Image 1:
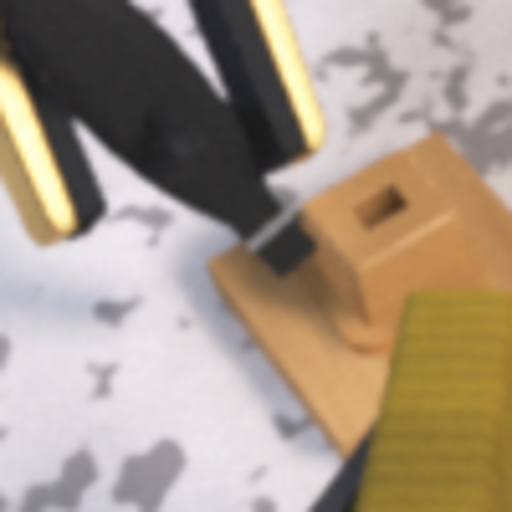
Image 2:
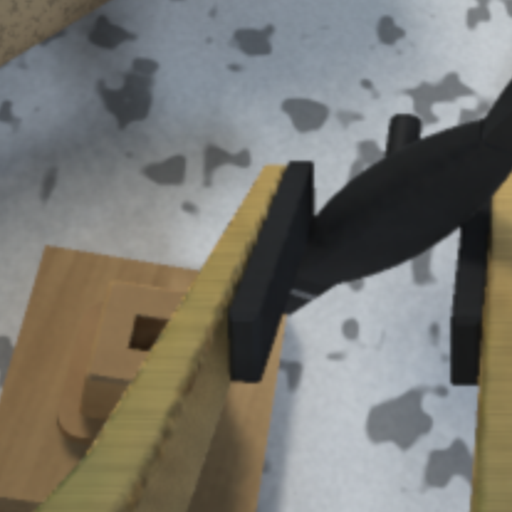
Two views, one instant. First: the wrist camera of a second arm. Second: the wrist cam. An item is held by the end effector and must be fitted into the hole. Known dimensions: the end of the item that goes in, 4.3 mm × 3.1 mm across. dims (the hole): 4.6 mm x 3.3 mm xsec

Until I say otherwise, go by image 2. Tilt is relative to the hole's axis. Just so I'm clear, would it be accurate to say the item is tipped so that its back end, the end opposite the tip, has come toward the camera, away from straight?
Yes

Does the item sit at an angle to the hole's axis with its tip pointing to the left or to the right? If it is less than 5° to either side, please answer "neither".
left

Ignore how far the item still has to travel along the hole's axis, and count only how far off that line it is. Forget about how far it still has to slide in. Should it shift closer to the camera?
Yes

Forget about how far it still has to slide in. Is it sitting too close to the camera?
No

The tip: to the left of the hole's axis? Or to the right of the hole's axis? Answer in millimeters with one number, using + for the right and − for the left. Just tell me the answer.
9.6

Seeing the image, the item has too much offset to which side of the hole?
The right
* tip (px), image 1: (293, 253)
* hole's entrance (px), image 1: (378, 206)
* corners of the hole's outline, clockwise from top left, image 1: (347, 207), (389, 182), (409, 205), (366, 229)
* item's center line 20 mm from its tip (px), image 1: (175, 130)
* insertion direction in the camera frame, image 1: [0.01, 0.68, 0.73]
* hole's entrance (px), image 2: (156, 335)
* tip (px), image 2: (272, 295)
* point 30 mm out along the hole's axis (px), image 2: (197, 179)
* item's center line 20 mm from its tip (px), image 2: (369, 228)
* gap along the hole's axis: 5.0 mm
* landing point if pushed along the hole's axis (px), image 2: (263, 317)
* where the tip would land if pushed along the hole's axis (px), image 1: (302, 287)

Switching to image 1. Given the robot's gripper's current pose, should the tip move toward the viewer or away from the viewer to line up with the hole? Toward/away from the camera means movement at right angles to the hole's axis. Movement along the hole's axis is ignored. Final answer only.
away
